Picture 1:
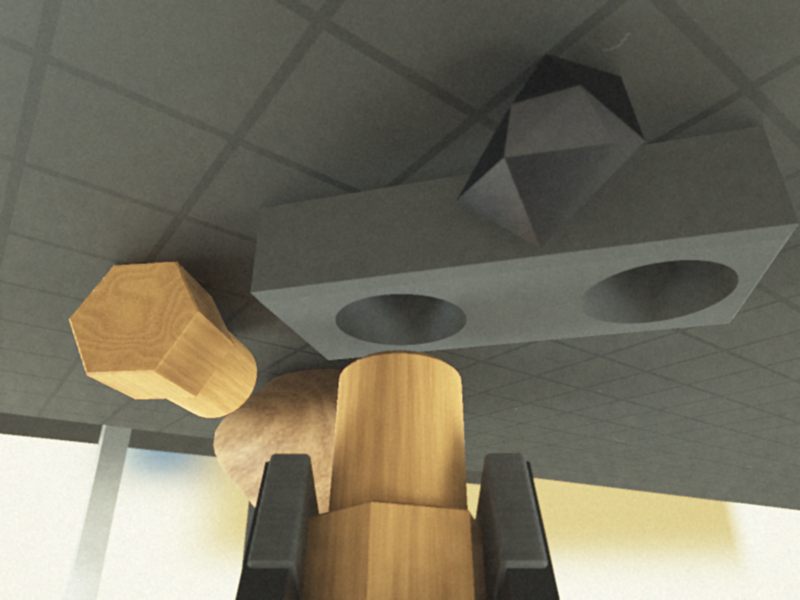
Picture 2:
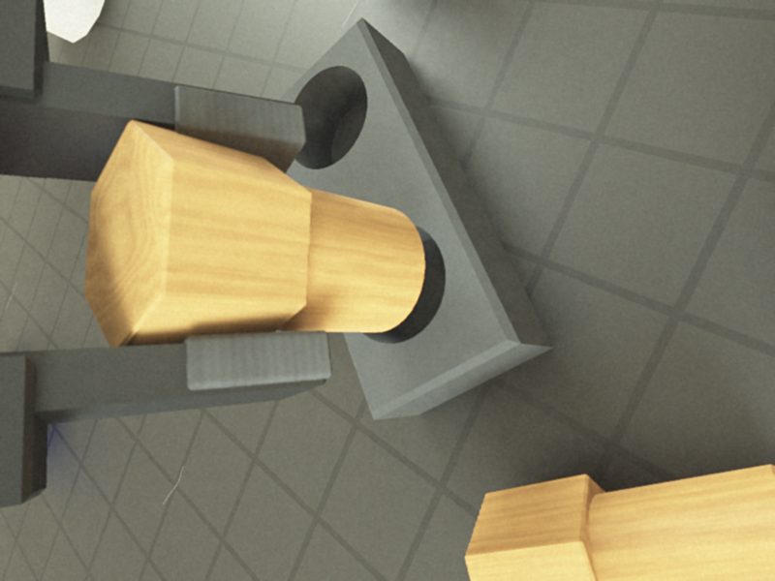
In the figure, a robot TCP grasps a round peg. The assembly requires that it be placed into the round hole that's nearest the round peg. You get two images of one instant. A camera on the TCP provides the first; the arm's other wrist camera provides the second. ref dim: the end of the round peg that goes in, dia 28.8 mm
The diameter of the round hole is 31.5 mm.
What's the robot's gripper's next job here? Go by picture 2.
Tilt the round peg's rear end 5 degrees up in the image and 8 degrees toward the camera, pivoting on its leading end. Move the round peg 2.3 mm down in the image and 5.0 mm away from the camera. Then guide it straight in.
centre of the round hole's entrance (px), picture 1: (401, 322)
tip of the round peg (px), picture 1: (400, 375)
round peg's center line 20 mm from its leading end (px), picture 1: (399, 457)
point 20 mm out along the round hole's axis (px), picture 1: (401, 404)
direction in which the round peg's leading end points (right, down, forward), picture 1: [0.02, -0.82, 0.57]
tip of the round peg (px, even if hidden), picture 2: (382, 270)
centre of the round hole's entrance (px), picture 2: (391, 282)
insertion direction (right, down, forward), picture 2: [0.57, 0.13, 0.81]
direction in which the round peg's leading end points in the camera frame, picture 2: [0.70, 0.07, 0.71]
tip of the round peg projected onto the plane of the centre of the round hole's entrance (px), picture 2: (409, 277)
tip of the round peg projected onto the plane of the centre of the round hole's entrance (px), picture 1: (400, 330)
